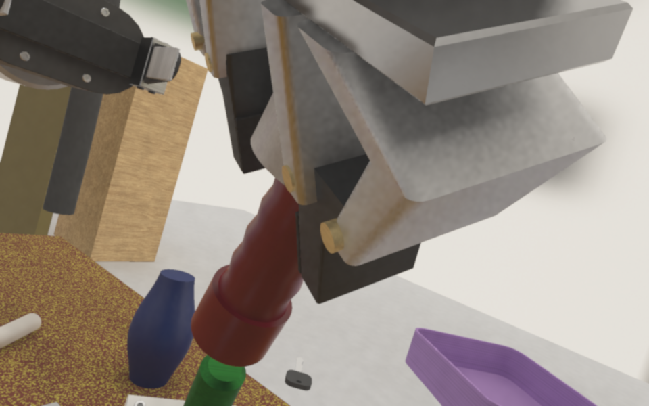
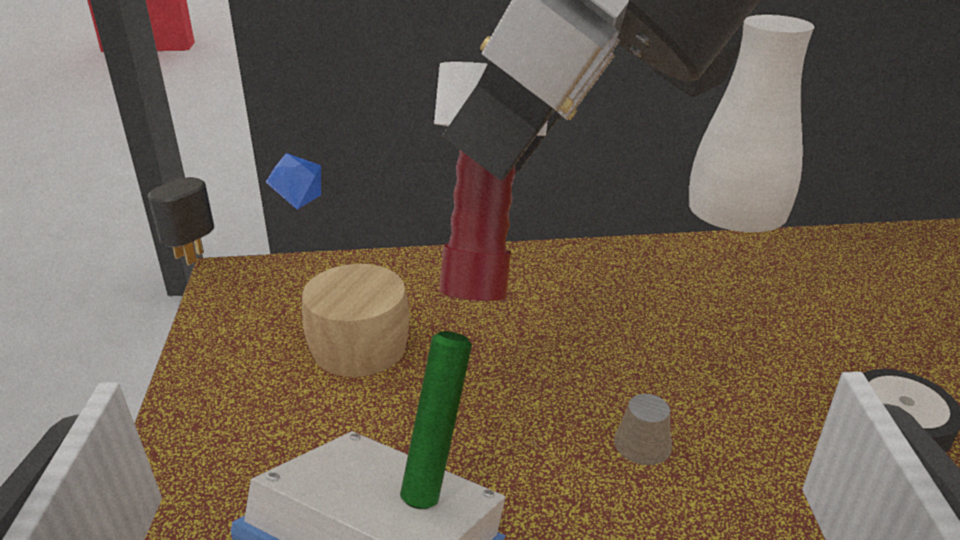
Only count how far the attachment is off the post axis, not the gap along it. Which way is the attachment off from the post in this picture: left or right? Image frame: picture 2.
right
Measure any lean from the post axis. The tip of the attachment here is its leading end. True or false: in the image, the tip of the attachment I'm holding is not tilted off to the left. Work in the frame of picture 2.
True
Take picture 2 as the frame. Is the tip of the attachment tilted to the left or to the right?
The tip is tilted to the right.
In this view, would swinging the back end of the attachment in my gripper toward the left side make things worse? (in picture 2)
Yes
